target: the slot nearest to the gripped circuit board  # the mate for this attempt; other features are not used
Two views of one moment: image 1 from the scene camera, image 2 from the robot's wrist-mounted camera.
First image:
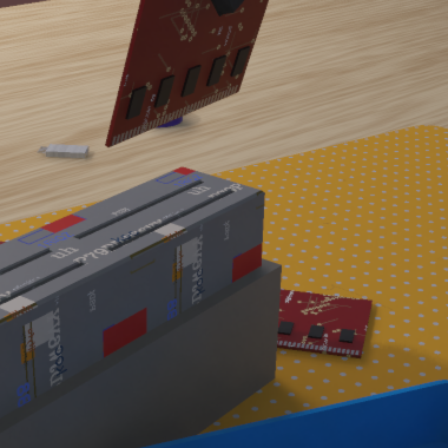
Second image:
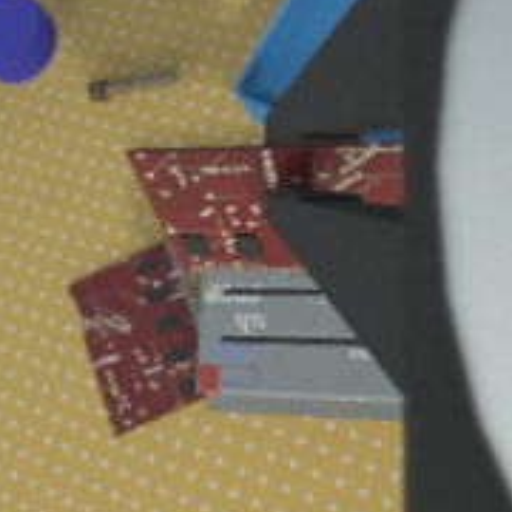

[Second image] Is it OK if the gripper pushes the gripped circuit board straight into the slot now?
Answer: No. Swing the gripped circuit board's back end 3.1° left and 19.3° down in the image, pivoting on its leading end. Then slide it straight in.
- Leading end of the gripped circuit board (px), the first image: (176, 117)
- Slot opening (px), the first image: (175, 217)
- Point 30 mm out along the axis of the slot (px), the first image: (176, 138)
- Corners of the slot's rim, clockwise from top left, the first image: (109, 247), (230, 189), (234, 190), (113, 249)
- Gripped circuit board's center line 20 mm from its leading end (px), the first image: (190, 67)
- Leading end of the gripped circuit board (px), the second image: (313, 271)
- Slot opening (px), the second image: (333, 291)
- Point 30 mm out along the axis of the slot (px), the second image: (317, 275)
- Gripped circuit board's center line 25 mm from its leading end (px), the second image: (300, 221)
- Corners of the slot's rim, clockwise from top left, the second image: (225, 287), (450, 288), (450, 295), (225, 293)
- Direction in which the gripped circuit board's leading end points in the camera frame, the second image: [0.22, 0.59, 0.78]
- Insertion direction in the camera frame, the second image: [0.29, 0.29, 0.91]
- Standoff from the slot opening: 37 mm
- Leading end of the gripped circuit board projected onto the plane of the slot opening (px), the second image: (333, 292)
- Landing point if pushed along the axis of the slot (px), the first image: (175, 217)
